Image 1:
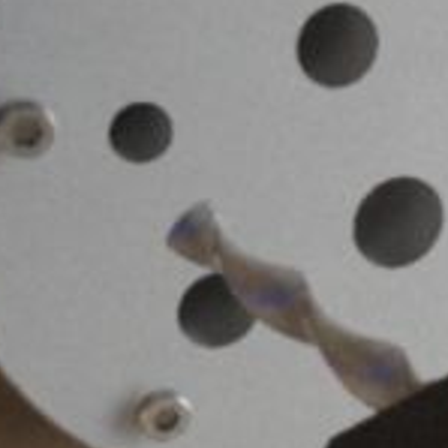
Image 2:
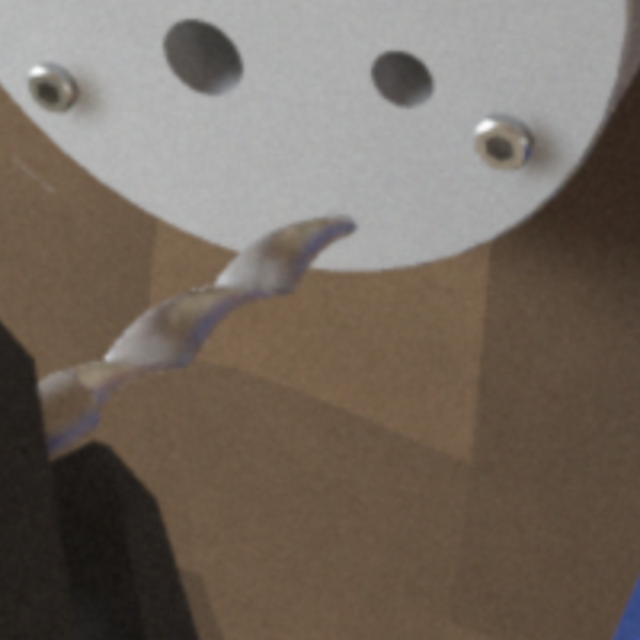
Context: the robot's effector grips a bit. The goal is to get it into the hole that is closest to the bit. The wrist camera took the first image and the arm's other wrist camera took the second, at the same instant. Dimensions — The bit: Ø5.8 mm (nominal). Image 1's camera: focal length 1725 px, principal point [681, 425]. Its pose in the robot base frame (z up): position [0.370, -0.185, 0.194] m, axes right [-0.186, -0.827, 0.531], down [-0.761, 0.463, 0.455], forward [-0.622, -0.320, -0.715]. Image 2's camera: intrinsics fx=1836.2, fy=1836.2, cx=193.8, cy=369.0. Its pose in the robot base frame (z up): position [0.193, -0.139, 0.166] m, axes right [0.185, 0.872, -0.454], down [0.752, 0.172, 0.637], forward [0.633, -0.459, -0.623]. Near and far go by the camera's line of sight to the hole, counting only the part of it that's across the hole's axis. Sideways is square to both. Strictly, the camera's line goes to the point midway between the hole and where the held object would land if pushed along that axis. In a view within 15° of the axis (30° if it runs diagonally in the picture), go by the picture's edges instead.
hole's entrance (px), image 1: [141, 132]
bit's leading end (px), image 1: [188, 223]
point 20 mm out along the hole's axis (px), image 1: [205, 202]
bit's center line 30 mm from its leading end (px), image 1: [384, 376]
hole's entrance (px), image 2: [402, 79]
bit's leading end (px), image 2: [333, 226]
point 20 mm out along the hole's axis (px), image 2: [320, 194]
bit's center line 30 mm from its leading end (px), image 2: [118, 372]
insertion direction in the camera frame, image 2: [0.45, -0.64, 0.62]
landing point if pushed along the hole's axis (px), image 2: [429, 87]
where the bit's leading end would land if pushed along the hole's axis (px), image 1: [113, 138]
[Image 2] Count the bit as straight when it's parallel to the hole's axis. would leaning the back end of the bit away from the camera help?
yes
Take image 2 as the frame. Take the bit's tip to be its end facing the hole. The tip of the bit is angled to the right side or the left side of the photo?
It is angled to the right side.
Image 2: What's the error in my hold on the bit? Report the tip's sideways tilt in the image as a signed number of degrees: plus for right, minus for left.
15°
